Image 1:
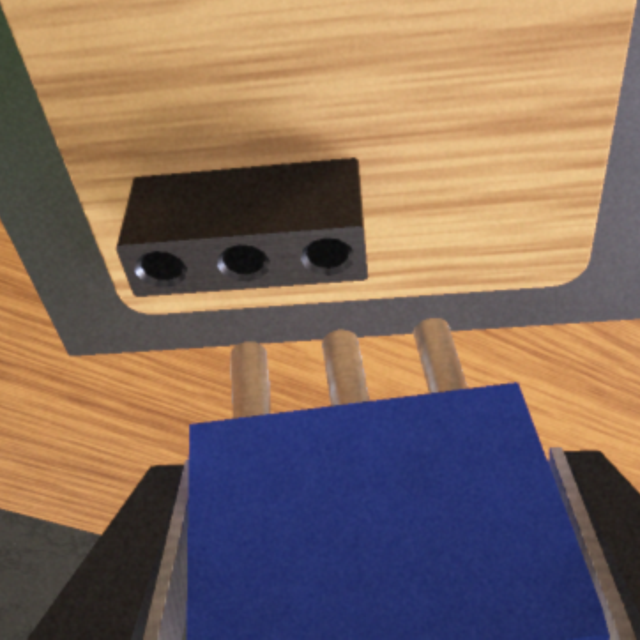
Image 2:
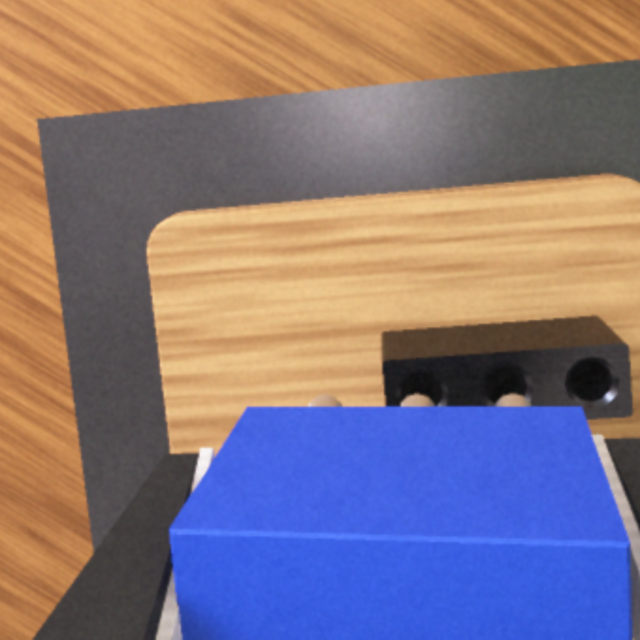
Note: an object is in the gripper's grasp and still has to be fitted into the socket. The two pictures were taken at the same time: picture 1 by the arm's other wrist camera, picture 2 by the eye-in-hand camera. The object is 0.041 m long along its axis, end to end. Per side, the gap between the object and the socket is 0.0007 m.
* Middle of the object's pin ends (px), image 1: (339, 341)
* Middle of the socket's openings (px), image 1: (243, 263)
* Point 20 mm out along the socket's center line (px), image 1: (233, 379)
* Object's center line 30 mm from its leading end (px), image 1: (378, 568)
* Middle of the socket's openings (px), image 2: (506, 388)
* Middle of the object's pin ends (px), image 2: (418, 411)
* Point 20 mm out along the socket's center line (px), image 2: (532, 446)
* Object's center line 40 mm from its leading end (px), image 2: (393, 602)
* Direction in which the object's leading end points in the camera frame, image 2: [0.18, -0.14, 0.98]
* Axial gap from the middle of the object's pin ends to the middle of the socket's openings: 13 mm
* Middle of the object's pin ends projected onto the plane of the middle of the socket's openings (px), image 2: (413, 377)
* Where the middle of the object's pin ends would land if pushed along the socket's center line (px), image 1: (337, 268)
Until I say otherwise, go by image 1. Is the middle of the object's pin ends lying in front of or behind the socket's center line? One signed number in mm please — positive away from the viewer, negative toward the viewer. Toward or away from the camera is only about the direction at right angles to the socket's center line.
1
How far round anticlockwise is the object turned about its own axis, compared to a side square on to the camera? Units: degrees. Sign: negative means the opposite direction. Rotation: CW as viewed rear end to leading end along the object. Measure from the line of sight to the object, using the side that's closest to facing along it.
-3.2
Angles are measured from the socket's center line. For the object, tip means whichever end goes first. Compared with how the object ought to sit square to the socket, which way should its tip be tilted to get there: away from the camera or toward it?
Toward it
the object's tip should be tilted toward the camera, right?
yes
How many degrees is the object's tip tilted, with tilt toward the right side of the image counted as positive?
-5.8°
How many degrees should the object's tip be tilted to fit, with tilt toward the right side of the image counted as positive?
5.8°
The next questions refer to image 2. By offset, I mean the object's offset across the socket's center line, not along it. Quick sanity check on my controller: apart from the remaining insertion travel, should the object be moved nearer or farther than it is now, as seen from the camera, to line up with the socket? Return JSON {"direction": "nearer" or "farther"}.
{"direction": "farther"}
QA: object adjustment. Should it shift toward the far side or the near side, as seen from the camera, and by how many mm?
Far side, 5 mm
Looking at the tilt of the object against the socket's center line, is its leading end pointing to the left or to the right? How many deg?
Right, 6.1°
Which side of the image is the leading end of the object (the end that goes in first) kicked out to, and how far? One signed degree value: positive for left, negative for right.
-6.1°
